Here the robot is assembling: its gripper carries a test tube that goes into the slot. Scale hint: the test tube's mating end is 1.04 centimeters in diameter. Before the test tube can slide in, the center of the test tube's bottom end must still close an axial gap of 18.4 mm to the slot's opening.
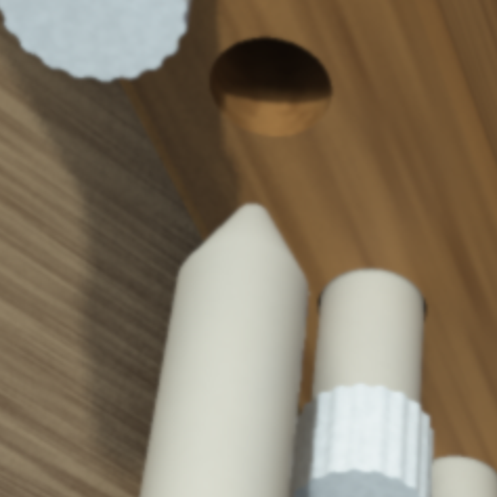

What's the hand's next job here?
It's lined up and straight, so guide it straight in.
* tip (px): (253, 216)
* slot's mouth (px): (271, 87)
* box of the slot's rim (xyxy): [209, 37, 332, 135]
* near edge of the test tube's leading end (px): (254, 204)
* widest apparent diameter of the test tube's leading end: 32 px
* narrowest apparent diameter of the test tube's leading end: 23 px
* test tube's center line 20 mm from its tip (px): (231, 381)
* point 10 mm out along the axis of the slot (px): (261, 155)
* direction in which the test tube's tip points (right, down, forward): [-0.08, -0.70, 0.71]
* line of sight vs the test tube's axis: 40 deg
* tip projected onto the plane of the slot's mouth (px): (271, 87)
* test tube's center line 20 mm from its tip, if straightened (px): (230, 381)
